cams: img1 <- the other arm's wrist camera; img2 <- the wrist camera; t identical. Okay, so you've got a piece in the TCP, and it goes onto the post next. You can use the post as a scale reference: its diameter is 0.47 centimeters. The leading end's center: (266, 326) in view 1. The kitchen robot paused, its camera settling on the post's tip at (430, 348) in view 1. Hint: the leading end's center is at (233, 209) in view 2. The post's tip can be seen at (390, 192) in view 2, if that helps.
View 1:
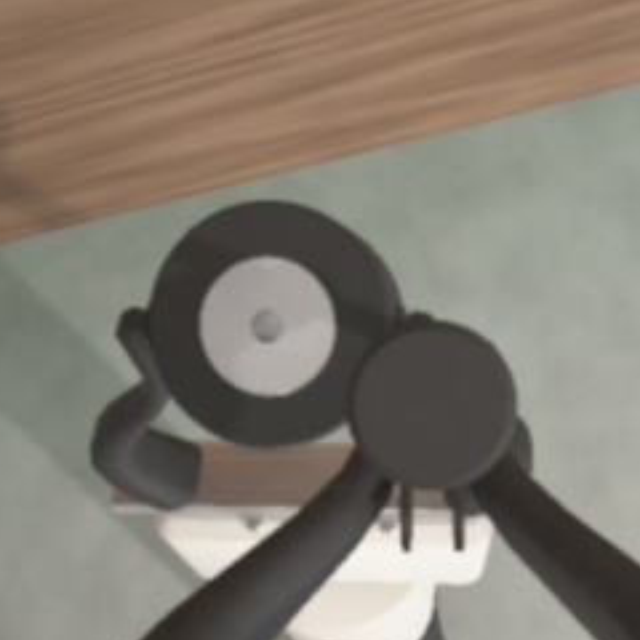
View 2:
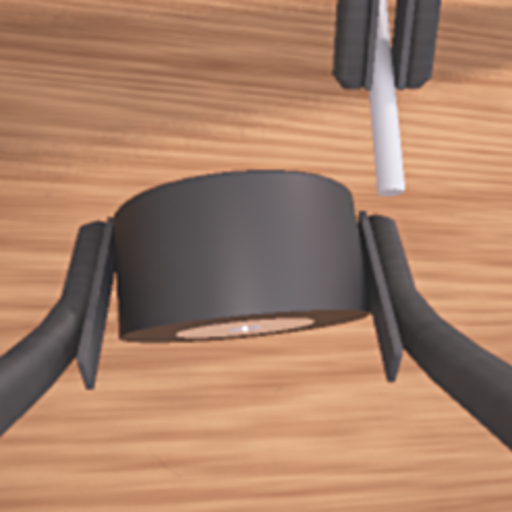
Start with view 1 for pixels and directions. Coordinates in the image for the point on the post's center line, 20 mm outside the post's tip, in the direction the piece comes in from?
(430, 344)
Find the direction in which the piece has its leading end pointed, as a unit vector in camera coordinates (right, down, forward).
[-0.09, 0.07, -0.99]
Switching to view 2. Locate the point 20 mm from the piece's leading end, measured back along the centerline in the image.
(244, 319)
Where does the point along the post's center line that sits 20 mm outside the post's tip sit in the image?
(401, 305)
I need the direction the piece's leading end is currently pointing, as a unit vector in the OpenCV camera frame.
[-0.10, -0.96, 0.26]
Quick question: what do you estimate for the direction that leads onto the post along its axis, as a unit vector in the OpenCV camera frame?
[-0.02, -0.97, 0.26]
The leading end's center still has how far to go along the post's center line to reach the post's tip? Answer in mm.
1.6 mm
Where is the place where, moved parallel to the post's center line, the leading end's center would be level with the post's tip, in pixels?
(233, 201)
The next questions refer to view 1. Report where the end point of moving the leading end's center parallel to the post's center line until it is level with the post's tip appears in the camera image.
(265, 326)
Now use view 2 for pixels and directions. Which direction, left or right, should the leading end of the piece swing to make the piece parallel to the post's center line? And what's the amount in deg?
right, 4 degrees
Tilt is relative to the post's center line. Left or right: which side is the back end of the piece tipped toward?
Right
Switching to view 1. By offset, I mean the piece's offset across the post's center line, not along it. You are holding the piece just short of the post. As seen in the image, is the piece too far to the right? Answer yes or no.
No
